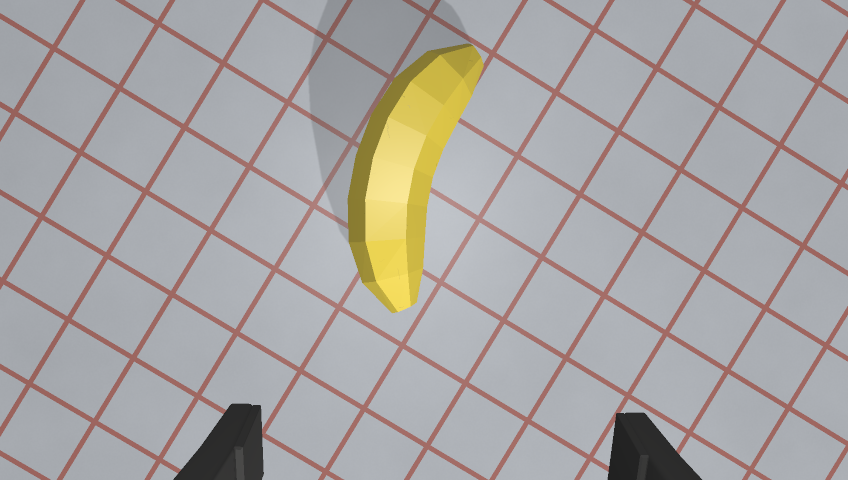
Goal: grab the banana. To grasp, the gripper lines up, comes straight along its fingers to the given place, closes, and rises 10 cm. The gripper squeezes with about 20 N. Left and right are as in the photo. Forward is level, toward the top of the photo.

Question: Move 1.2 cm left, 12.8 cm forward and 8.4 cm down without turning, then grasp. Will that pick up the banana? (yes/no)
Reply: no

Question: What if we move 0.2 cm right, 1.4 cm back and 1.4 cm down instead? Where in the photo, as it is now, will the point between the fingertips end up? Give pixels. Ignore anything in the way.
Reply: [441, 474]

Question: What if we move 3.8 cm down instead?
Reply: [432, 405]
